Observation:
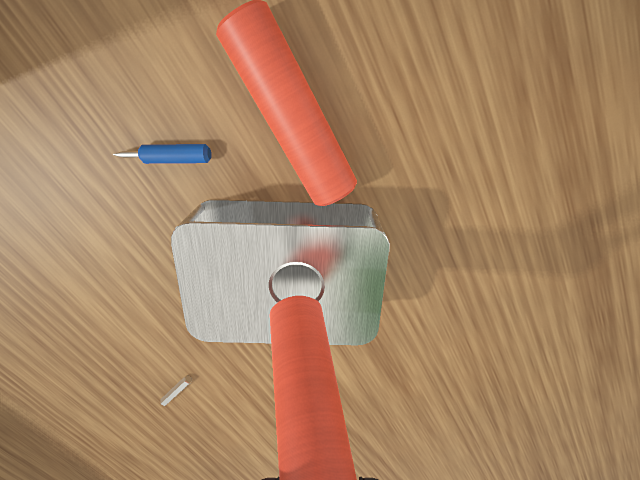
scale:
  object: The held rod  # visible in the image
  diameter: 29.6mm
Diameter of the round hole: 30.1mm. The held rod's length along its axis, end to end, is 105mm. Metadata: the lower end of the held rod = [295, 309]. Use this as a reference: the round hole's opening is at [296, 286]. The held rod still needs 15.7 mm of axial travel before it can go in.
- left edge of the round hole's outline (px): [271, 284]
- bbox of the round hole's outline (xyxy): [271, 265, 321, 307]
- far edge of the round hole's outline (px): [294, 307]
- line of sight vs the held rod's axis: 54°
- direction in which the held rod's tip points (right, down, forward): [-0.16, -0.66, 0.73]
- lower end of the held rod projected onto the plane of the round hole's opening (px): [297, 294]

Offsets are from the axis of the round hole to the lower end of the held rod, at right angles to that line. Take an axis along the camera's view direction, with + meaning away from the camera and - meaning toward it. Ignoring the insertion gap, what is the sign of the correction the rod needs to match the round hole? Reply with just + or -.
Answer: -

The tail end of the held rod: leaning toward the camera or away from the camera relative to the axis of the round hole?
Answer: away

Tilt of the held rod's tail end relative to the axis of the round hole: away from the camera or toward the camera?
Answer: away

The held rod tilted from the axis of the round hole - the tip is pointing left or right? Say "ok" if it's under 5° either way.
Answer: left
